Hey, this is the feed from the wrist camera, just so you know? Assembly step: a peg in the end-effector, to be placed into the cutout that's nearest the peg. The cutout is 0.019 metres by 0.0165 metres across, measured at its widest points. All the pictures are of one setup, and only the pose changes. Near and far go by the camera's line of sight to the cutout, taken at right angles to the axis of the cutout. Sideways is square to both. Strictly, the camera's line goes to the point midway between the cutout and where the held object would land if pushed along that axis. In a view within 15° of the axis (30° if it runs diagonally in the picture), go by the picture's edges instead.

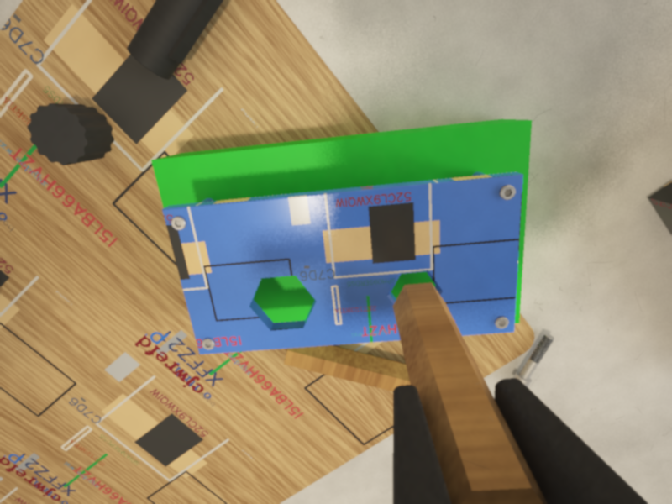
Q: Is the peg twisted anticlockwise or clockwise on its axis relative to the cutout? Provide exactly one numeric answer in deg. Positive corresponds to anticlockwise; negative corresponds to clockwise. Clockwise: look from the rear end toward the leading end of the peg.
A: 0
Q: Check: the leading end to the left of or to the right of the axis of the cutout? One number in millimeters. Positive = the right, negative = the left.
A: 0
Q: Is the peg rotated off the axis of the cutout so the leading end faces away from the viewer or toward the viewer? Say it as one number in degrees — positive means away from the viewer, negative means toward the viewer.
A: 0

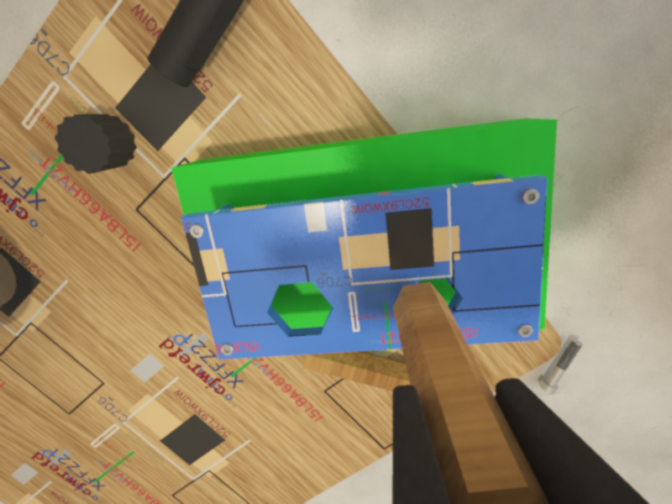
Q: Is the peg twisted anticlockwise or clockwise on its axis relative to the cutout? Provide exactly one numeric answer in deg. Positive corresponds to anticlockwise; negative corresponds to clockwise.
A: 3
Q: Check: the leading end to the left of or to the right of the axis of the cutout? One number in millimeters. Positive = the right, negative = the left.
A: -6

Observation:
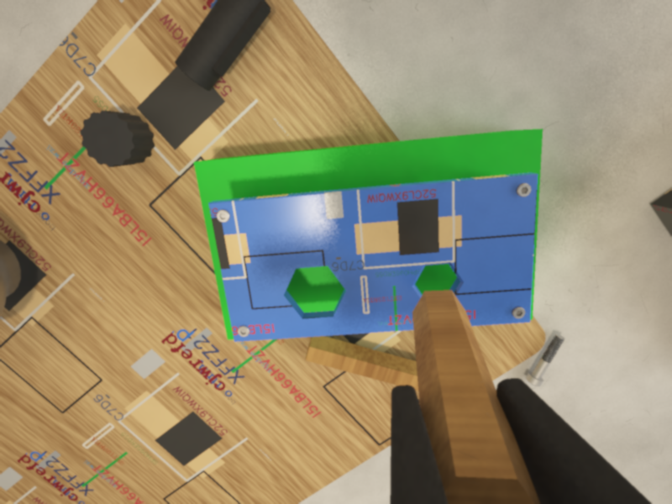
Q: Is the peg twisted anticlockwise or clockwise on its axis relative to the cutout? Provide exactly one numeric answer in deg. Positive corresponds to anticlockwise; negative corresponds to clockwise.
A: 0
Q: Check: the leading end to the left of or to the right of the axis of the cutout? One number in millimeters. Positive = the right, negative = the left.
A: -5

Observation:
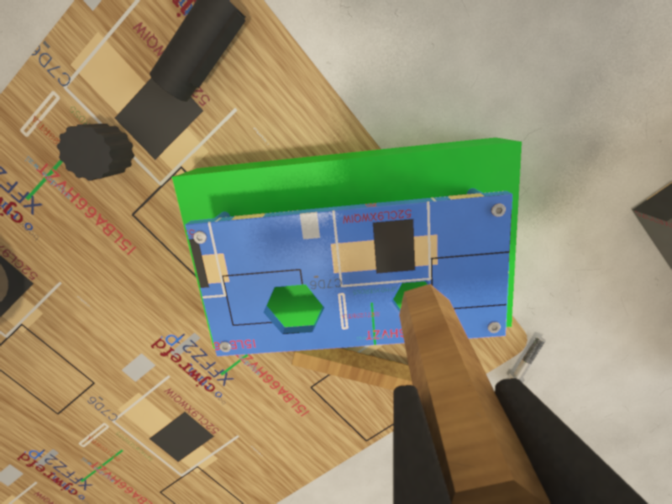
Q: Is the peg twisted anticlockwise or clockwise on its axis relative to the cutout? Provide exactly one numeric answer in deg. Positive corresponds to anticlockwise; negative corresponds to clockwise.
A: 15
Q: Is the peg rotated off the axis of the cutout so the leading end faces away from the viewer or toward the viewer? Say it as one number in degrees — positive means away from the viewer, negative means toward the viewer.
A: 2

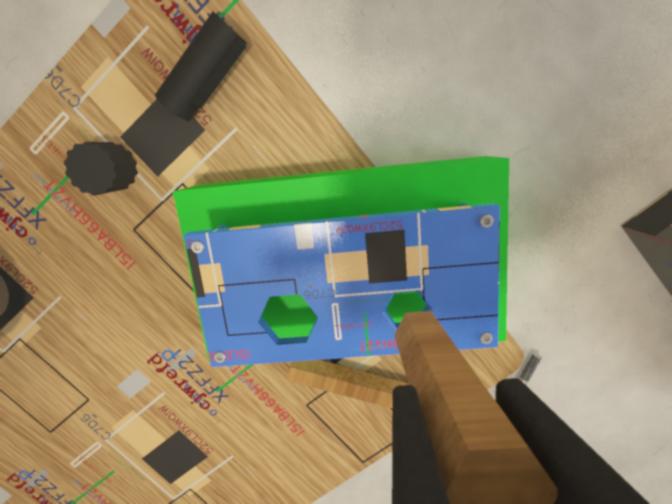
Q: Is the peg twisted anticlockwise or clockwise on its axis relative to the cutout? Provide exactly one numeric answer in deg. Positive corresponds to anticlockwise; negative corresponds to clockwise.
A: 0
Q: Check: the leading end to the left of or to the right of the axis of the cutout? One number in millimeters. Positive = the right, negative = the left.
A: 2
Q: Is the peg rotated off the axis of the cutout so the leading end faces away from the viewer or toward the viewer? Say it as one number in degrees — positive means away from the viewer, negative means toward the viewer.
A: 8
